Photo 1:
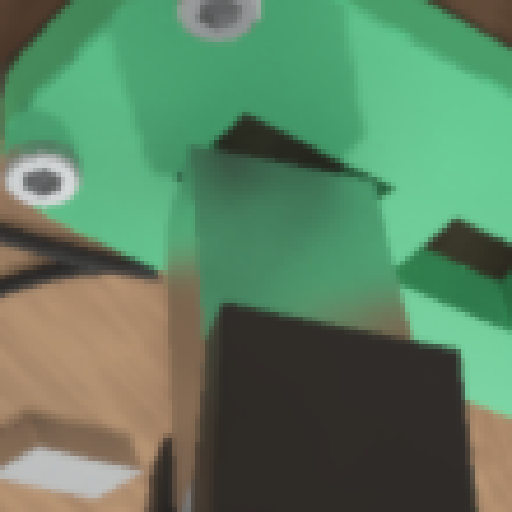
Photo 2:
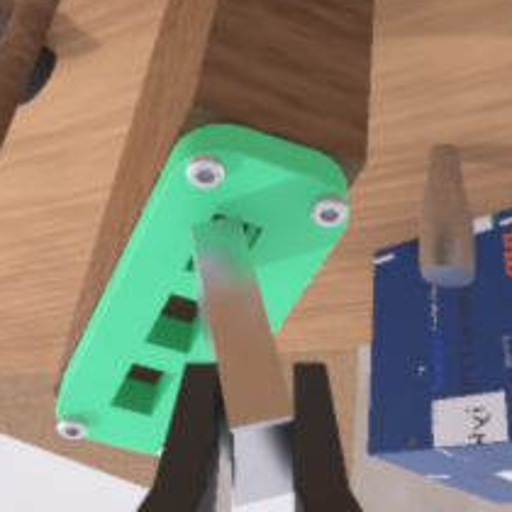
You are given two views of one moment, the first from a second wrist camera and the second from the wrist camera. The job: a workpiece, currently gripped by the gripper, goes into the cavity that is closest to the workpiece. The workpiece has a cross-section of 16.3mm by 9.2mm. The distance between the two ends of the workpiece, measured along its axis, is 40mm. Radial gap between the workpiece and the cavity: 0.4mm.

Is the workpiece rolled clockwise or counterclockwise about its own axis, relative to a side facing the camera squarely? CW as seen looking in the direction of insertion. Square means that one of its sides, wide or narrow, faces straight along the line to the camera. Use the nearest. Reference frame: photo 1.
clockwise
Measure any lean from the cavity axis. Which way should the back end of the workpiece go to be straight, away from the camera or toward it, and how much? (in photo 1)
Away from the camera, 15 degrees.
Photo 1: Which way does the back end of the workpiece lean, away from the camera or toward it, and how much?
Toward the camera, 15 degrees.
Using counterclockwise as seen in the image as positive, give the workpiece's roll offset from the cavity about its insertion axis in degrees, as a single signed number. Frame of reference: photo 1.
23
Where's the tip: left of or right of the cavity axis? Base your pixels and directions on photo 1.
left
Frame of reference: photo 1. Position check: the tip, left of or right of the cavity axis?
left
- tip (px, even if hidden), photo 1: [268, 204]
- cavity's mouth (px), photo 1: [285, 184]
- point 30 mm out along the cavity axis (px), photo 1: [328, 456]
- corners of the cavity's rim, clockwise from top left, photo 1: [173, 178], [245, 112], [395, 187], [322, 249]
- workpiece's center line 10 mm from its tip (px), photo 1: [277, 266]
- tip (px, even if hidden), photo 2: [216, 252]
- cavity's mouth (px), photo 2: [222, 249]
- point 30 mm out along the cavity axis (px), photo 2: [210, 410]
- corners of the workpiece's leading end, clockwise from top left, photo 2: [193, 224], [237, 216], [239, 278], [197, 286]
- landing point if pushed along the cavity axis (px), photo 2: [217, 244]
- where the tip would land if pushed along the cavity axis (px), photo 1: [266, 189]
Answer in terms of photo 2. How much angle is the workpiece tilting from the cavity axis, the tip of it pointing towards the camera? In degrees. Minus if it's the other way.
-7
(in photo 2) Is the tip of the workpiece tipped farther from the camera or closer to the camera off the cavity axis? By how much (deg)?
7° farther
